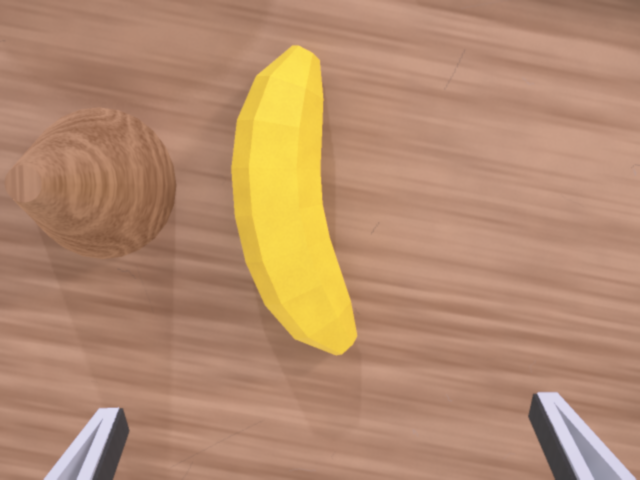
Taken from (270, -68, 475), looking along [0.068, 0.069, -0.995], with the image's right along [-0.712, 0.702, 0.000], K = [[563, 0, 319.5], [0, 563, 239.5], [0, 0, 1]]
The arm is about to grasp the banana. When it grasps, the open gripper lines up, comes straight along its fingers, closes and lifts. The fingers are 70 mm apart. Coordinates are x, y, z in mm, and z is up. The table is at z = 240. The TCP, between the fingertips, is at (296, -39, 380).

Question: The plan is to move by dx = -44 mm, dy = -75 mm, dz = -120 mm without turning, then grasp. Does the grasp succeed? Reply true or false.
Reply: false

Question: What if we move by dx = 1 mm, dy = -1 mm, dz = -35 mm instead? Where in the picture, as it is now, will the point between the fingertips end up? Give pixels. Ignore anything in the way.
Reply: (320, 352)

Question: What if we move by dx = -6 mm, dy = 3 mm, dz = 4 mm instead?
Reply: (370, 409)

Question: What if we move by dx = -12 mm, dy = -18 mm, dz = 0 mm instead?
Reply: (306, 290)
